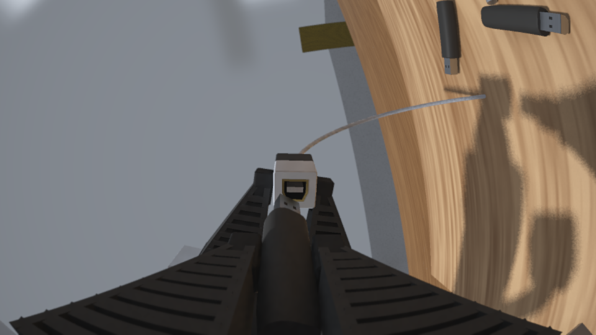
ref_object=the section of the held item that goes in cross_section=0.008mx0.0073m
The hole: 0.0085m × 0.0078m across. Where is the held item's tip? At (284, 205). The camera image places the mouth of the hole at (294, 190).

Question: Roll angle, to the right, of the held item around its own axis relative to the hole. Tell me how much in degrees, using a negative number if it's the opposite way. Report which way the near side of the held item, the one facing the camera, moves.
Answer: +29

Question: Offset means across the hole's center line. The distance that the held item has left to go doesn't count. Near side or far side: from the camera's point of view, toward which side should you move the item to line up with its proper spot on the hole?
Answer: Near side

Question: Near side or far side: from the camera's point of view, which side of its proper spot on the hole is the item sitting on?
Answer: Far side

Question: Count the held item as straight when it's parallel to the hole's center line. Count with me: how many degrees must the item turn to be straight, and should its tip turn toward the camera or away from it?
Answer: 2 degrees, away from the camera.

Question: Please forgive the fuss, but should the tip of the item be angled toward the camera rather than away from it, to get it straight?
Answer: No

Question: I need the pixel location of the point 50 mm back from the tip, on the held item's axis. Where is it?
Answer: (288, 324)

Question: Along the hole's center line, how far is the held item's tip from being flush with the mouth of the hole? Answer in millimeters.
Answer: 7.0 mm

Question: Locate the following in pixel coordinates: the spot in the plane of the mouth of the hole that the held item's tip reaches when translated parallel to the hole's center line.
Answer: (284, 197)
